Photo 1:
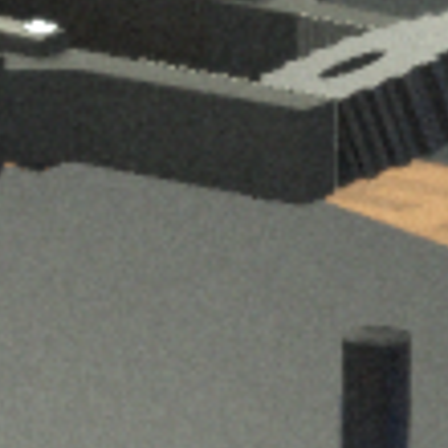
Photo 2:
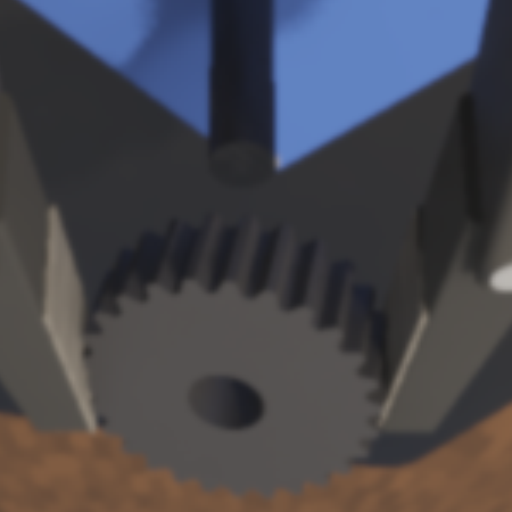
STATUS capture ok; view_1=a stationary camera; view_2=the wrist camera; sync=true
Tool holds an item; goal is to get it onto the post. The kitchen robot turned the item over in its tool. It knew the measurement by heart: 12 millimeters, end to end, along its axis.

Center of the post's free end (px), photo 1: (377, 335)
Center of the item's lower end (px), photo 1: (380, 143)
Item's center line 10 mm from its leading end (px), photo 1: (357, 78)
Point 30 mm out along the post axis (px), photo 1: (381, 130)
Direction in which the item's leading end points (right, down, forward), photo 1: [0.33, 0.94, 0.08]
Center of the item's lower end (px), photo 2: (242, 338)
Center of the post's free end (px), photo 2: (242, 165)
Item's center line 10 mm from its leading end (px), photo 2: (229, 391)
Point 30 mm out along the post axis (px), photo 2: (242, 351)
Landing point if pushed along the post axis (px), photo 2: (242, 165)
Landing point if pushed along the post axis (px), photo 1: (377, 335)

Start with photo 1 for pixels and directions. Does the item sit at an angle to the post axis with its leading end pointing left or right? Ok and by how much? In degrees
Right, 20.7 degrees

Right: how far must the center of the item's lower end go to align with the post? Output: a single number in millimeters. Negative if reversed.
0.0
